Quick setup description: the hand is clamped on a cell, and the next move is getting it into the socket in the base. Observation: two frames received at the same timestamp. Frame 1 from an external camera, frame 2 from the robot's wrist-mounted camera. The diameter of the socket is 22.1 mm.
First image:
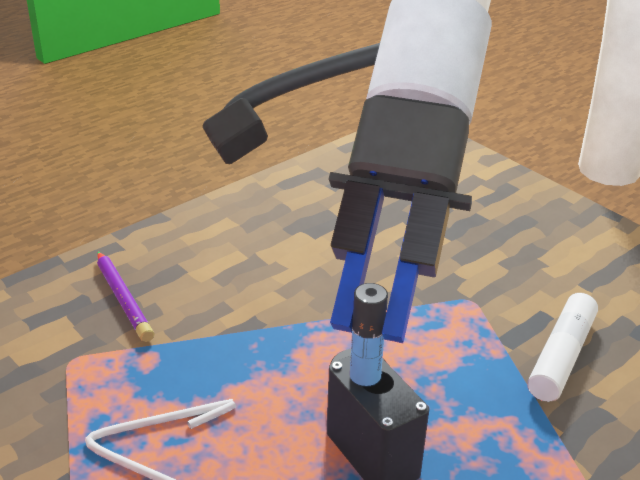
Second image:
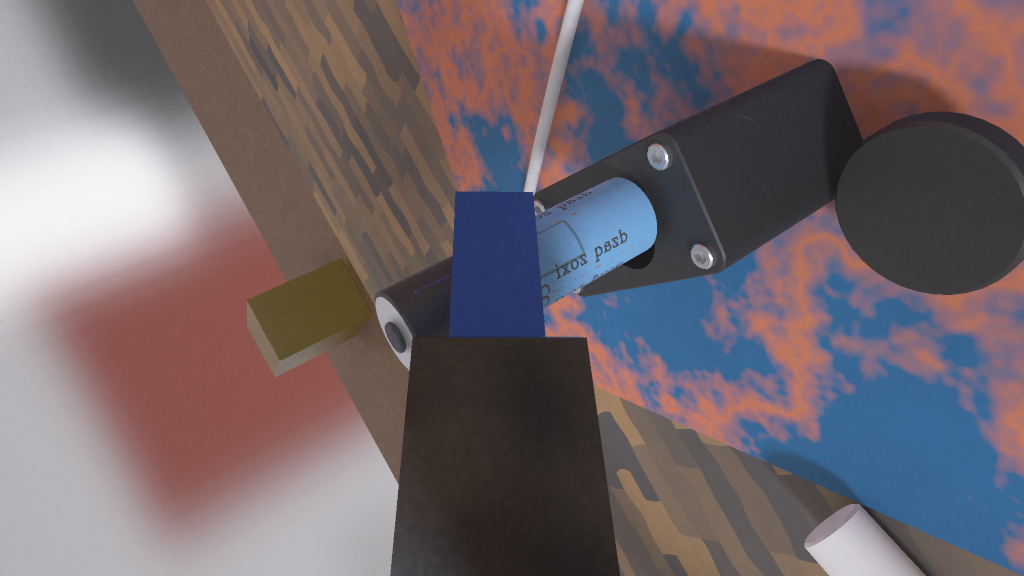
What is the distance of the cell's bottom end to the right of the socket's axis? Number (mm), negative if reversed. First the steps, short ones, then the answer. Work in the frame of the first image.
Leading end at (365, 374), socket at (377, 382)
Gap along the axis ≈ 2.4 mm
Pushed straight in, it lands at (365, 377)
Its miss has a component of 12.7 px to the left
Scale that way ≈ 1.51 px/mm
Offset = 12.7 / 1.51 = 8.4 mm
Final answer: -8.4
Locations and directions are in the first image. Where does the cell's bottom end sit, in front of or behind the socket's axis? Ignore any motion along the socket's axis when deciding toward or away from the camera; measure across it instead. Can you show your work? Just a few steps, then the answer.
The first image: leading end at (365, 374), socket at (377, 382)
The second image: leading end at (628, 214), socket at (624, 232)
Let g be the gap along the axis, d the offset away from the first image's camera, and s the offset to the right in the first image
s ≈ -8.4 mm
In the first image it looks 3.9 mm out along the axis: 0.72 g + 0.7 d + 0.01 s = 3.9
In the second image it looks -3.0 mm out along the axis: 0.8 g - 0.43 d + 0.42 s = -3.0
Solving: g = 2.4 mm, d = 3.2 mm
Final answer: behind
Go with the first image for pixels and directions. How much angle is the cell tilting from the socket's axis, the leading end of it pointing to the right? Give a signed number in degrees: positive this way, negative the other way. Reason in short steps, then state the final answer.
Leading end at (365, 374)
50 mm back along its center line: (369, 317)
If it were straight, that would be at (369, 317)
The difference has a component of 0.0 px to the left
At about 1.58 px/mm, that's 0.0 / 1.58 = 0.0 mm
Its rear end leans asin(0.0 / 50) = 0° that way
Final answer: 0
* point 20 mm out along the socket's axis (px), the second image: (570, 262)
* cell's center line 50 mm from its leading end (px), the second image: (473, 296)
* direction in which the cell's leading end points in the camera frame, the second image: [0.79, -0.42, 0.44]
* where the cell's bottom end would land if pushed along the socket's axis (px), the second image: (634, 211)
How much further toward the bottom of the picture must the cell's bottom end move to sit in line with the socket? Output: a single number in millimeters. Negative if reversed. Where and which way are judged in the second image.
3.9
